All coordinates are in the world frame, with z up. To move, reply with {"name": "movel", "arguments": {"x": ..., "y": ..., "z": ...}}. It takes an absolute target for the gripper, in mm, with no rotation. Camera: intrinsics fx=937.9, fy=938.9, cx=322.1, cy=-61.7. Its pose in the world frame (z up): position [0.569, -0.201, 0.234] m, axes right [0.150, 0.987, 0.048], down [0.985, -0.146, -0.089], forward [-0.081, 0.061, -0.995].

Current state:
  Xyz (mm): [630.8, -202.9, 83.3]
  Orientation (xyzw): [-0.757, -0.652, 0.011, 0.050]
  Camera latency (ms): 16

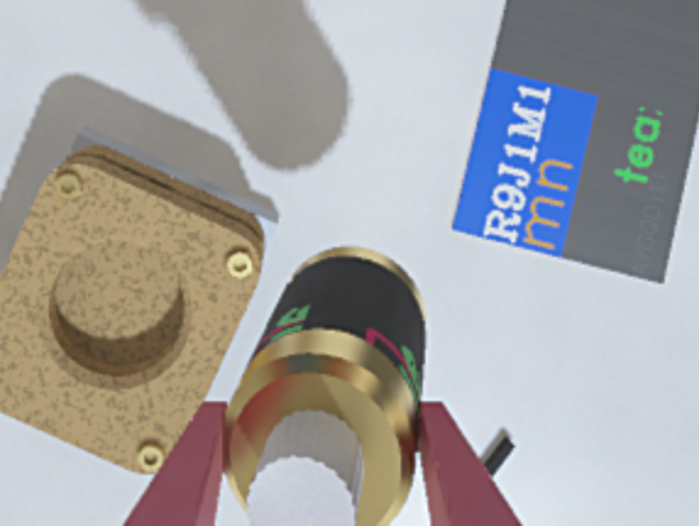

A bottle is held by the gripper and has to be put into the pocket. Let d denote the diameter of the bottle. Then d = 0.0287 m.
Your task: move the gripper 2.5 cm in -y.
{"name": "movel", "arguments": {"x": 630.8, "y": -227.9, "z": 83.3}}

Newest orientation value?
[-0.757, -0.652, 0.011, 0.050]

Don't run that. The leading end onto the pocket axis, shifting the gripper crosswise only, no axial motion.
{"name": "movel", "arguments": {"x": 631.4, "y": -255.0, "z": 79.9}}
